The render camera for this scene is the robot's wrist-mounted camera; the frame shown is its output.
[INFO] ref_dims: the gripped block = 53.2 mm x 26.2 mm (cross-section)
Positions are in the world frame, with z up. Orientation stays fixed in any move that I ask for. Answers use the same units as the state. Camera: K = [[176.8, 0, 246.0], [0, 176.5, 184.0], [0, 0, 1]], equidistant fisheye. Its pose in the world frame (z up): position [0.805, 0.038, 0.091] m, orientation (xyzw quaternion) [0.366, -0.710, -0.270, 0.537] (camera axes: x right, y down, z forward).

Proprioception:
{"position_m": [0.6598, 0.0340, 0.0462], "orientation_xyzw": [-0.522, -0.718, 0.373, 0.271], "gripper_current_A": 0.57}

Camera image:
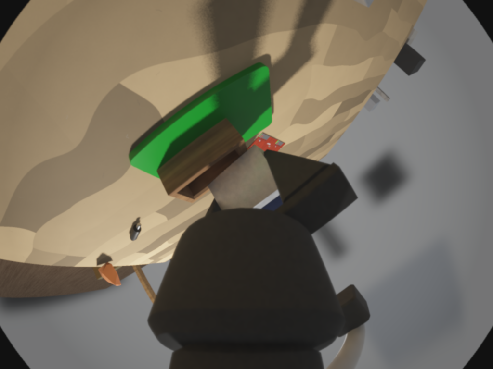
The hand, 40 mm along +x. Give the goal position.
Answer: [0.6998, 0.0340, 0.0462]
